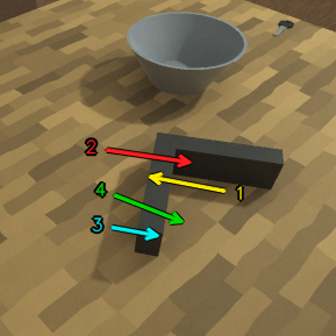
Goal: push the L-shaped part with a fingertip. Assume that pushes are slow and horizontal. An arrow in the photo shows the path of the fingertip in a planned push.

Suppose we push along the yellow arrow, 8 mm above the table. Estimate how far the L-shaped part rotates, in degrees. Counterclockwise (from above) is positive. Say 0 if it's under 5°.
0
